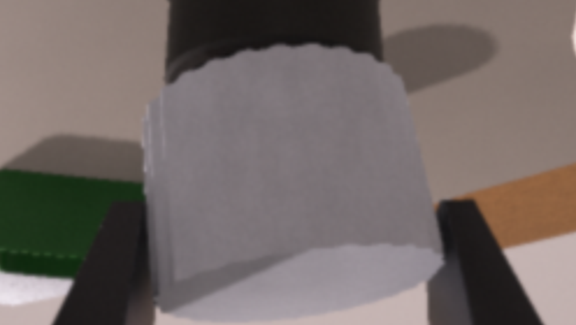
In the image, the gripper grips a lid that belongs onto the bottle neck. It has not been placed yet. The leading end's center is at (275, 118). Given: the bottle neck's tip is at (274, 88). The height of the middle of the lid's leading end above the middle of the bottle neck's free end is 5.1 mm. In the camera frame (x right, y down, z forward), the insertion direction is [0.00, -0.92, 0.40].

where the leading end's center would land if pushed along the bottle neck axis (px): (275, 88)
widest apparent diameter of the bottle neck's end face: 211 px
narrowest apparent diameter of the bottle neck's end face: 83 px
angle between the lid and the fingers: 9°
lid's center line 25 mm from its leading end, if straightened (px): (276, 281)

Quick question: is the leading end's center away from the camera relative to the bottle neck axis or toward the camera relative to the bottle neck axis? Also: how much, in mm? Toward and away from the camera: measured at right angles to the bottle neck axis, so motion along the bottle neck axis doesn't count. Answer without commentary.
0 mm
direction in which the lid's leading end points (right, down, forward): [-0.12, -0.85, 0.51]
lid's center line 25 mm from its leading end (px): (298, 276)

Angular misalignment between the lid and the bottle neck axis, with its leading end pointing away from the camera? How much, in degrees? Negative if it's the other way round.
7

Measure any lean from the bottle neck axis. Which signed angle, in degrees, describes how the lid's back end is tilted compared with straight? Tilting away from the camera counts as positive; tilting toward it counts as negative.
-7°

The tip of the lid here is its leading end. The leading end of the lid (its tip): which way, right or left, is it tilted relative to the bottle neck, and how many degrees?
Left, 7°

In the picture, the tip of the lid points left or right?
left
